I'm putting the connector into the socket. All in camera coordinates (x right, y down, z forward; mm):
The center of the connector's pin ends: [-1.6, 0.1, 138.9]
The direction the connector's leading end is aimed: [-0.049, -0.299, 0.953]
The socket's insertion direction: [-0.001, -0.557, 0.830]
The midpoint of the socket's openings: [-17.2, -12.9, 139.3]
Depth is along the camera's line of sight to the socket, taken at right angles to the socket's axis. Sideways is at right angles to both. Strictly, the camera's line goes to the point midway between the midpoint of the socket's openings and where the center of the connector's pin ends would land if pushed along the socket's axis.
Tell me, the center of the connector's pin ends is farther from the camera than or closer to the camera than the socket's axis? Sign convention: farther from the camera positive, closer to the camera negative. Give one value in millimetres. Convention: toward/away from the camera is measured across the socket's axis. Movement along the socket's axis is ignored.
8
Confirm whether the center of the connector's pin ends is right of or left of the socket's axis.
right
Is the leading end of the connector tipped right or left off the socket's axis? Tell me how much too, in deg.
1° left
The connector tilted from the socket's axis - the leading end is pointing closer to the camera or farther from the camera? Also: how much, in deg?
17° farther
